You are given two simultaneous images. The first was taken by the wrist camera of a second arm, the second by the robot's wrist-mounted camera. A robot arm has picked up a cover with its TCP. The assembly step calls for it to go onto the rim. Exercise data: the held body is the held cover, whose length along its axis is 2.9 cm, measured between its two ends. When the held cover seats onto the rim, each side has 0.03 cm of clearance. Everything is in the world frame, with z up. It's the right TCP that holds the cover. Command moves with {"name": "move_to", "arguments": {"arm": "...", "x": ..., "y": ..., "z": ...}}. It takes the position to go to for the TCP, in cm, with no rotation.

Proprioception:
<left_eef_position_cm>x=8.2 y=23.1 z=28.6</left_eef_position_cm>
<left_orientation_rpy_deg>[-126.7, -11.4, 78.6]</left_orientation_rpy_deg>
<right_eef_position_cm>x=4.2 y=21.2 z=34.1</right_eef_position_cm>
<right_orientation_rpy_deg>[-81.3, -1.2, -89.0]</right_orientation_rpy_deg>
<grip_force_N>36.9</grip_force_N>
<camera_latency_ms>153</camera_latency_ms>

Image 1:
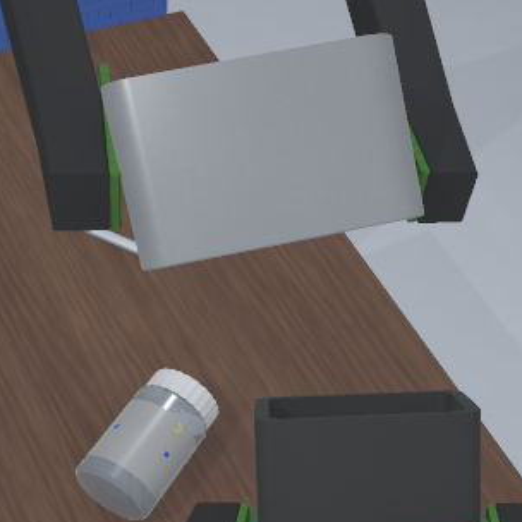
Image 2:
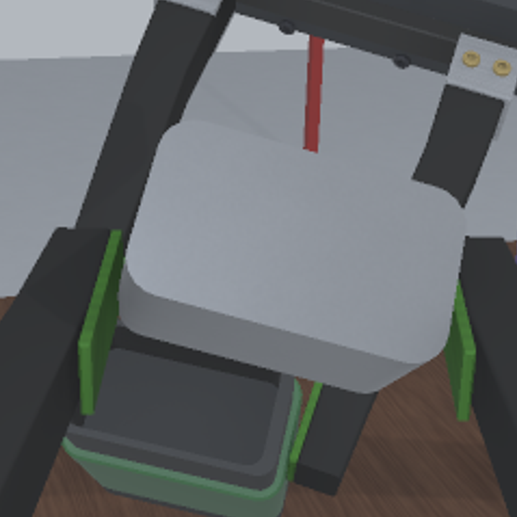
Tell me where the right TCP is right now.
x=4.2 y=21.2 z=34.1
